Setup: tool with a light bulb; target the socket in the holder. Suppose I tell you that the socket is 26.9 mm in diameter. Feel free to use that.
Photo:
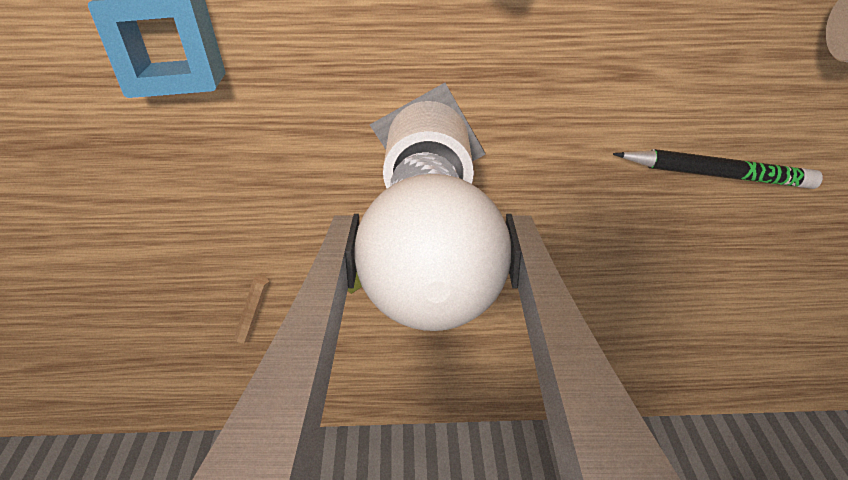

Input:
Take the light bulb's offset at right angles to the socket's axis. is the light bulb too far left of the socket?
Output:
yes
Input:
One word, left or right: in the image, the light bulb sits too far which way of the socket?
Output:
left
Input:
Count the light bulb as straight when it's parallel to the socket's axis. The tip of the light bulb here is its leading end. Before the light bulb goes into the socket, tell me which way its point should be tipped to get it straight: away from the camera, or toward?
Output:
Toward
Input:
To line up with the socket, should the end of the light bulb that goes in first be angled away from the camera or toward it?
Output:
toward
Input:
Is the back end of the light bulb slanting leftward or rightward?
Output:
It slants rightward.
